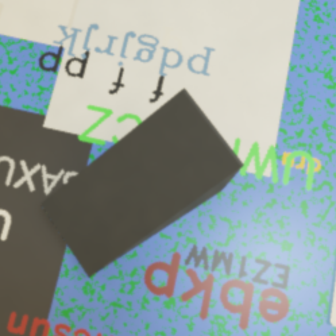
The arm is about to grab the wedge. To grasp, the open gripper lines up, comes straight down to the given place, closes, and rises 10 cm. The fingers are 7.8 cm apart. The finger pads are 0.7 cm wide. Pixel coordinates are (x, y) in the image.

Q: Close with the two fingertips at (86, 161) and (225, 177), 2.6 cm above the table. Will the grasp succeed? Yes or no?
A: No
